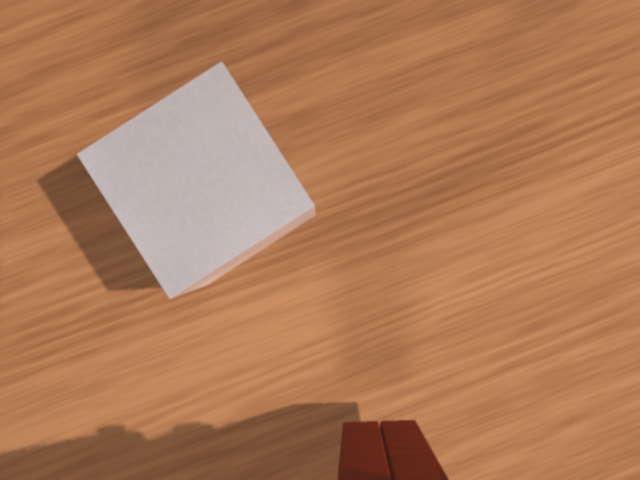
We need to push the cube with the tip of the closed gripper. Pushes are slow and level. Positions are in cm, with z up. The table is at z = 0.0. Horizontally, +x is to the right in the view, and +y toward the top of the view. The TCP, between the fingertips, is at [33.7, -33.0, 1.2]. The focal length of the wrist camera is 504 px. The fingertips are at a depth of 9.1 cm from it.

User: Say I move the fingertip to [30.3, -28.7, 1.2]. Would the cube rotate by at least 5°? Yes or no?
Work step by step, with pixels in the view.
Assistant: The push goes from [379, 449] to [194, 211].
In the view, it goes mostly up.
The center of mass is at [213, 189].
The push's line passes left of the center of mass.
Pushing up, left of the center of mass, turns it clockwise.
Answer: Yes
